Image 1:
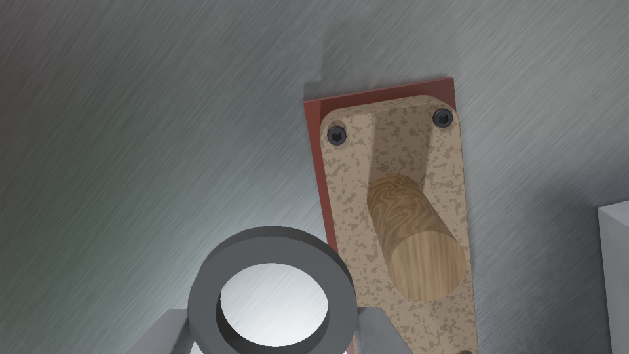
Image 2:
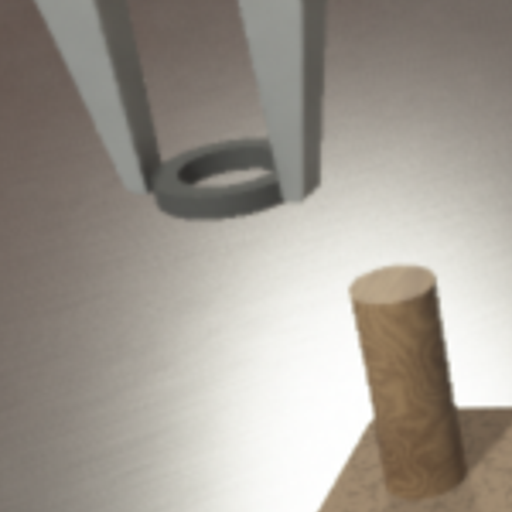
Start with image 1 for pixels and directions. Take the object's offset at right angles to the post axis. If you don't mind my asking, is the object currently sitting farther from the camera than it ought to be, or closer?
closer
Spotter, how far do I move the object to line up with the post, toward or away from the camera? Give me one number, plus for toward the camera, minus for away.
-9 mm
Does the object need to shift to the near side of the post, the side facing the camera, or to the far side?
far
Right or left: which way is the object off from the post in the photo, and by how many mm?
Left, 33 mm
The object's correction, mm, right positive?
33 mm
